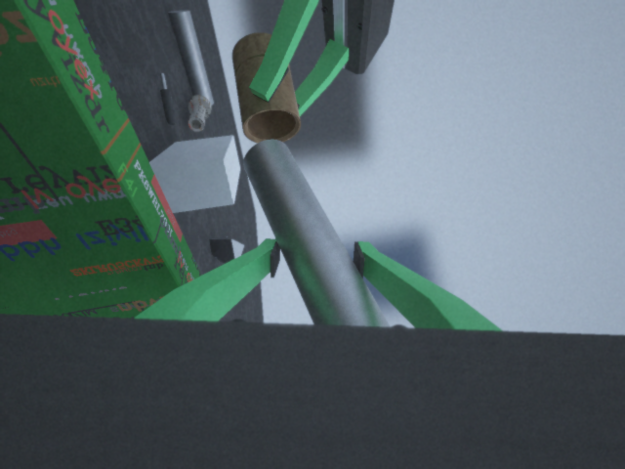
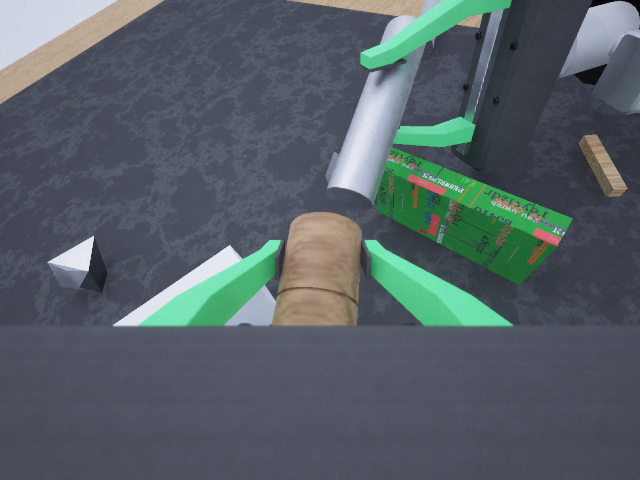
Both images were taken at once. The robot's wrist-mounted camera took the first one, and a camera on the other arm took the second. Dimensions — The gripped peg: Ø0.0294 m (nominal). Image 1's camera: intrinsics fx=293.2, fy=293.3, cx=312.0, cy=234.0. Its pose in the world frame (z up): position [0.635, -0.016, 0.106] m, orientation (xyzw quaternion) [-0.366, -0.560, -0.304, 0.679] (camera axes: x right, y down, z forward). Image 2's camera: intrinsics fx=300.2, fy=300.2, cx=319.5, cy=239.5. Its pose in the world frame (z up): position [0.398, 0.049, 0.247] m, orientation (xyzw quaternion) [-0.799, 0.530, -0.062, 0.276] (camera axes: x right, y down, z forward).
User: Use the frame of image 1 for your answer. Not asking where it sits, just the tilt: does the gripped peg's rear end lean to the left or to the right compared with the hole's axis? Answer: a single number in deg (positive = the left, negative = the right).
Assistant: -13.3

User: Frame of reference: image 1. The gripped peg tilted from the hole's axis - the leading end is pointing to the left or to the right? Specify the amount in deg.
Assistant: left, 13.3 degrees

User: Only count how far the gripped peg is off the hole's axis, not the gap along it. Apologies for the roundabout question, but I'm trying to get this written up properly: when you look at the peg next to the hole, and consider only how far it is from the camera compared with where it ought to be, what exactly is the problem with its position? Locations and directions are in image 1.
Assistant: It's too close to the camera

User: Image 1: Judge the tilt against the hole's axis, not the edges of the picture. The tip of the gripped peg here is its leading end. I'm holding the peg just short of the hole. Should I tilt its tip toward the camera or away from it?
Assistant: Toward the camera.

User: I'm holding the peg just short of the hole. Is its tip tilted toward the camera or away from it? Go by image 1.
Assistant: Away from the camera.
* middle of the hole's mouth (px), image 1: [272, 128]
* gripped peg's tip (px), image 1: [266, 159]
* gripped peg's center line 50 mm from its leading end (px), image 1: [298, 222]
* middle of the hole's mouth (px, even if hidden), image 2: [325, 232]
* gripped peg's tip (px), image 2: [349, 199]
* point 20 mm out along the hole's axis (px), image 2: [329, 202]
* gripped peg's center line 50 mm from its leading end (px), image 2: [373, 128]
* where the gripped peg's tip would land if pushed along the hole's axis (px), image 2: [345, 238]
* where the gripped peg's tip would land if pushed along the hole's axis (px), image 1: [260, 120]
